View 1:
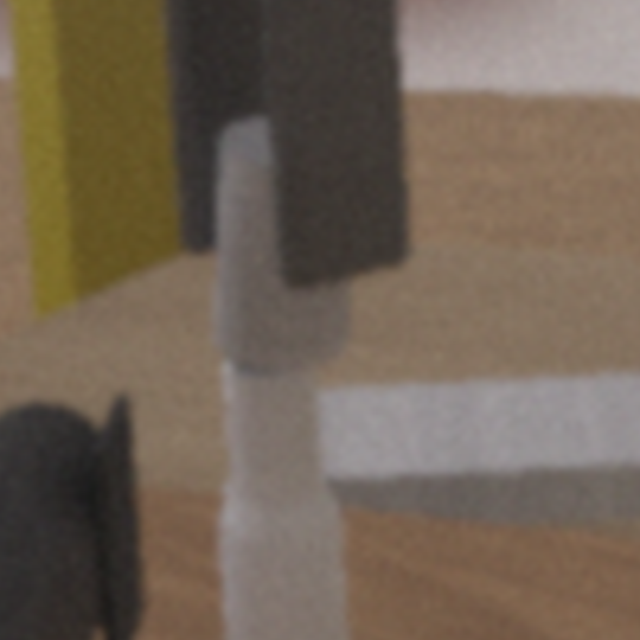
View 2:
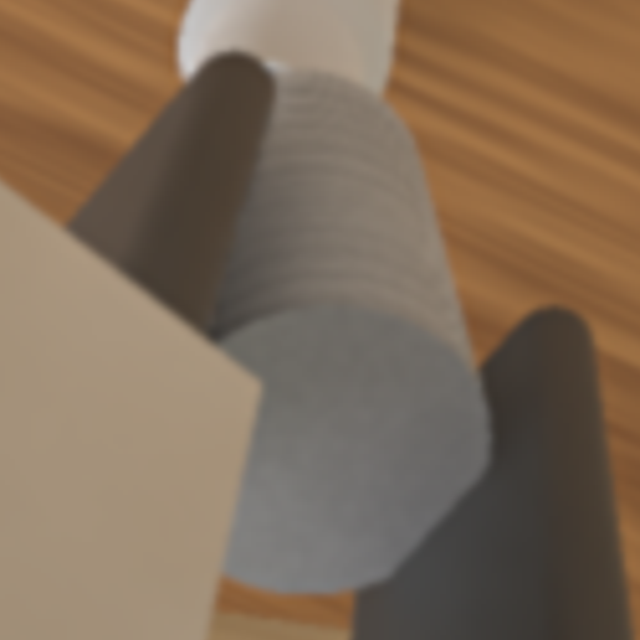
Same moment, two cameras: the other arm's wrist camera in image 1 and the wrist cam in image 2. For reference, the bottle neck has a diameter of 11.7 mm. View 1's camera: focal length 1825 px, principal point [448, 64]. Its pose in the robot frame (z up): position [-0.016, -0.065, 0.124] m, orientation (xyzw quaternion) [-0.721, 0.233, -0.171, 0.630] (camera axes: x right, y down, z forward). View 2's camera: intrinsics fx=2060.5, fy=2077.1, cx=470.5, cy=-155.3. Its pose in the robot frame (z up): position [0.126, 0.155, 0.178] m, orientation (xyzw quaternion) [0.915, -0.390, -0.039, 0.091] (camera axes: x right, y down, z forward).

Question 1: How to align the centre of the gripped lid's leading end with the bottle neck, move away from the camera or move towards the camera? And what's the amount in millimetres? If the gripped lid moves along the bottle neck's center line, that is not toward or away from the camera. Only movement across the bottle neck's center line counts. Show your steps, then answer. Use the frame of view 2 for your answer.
View 2: leading end at [287, 190], bottle neck at [255, 151]
View 1: leading end at [282, 340], bottle neck at [270, 360]
Let g be the gap along the axis, d the offset away from view 2's camera, and s the offset to the right in view 2
s ≈ 2.6 mm
In view 2 it looks 1.7 mm out along the axis: 0.35 g + 0.94 d - 0.03 s = 1.7
In view 1 it looks 2.4 mm out along the axis: 0.95 g - 0.24 d - 0.17 s = 2.4
Solving: g = 3.2 mm, d = 0.7 mm
Answer: towards, 0.7 mm
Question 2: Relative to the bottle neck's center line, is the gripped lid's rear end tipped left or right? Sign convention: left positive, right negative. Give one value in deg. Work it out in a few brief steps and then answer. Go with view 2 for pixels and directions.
Leading end at [287, 190]
20 mm back along its center line: [312, 377]
If it were straight, that would be at [253, 329]
The difference has a component of 69.8 px right
At about 19.08 px/mm, that's 69.8 / 19.08 = 3.7 mm
Its rear end leans asin(3.7 / 20) = 11° that way, so its leading end points left
Answer: -11
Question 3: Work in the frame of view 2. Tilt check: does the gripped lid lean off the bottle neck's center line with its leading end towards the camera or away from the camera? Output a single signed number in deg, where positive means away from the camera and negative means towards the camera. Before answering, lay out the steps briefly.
Leading end at [287, 190]
20 mm back along its center line: [312, 377]
If it were straight, that would be at [253, 329]
The difference has a component of 35.0 px away from the camera
At about 17.93 px/mm, that's 35.0 / 17.93 = 2.0 mm
Its rear end leans asin(2.0 / 20) = 6° that way, so its leading end points towards the camera
Answer: -6
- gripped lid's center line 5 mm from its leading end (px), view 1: [283, 303]
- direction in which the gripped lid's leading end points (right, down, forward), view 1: [-0.07, 0.95, 0.32]
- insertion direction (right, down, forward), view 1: [0.05, 0.99, 0.15]
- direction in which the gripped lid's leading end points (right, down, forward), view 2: [-0.15, -0.33, 0.93]
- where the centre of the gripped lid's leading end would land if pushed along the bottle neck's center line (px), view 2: [291, 172]
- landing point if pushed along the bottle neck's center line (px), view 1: [283, 364]
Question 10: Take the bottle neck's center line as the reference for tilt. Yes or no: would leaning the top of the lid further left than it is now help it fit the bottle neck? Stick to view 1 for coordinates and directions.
yes
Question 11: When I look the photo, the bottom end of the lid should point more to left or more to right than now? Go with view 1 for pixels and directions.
right
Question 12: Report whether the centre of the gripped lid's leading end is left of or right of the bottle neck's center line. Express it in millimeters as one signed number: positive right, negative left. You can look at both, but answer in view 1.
1.7
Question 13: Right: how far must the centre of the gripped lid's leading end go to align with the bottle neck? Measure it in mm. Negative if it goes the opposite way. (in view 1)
-1.7
